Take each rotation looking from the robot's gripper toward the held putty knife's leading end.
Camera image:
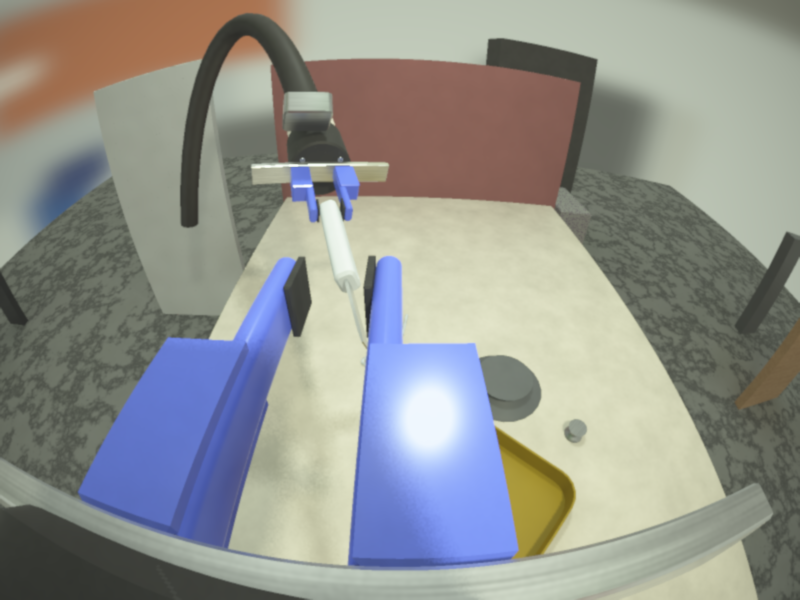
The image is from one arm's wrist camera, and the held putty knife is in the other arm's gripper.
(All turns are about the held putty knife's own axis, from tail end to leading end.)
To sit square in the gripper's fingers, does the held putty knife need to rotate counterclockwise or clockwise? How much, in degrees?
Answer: counterclockwise, 26 deg

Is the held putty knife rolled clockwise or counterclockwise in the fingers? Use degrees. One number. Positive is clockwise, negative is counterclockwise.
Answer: 26
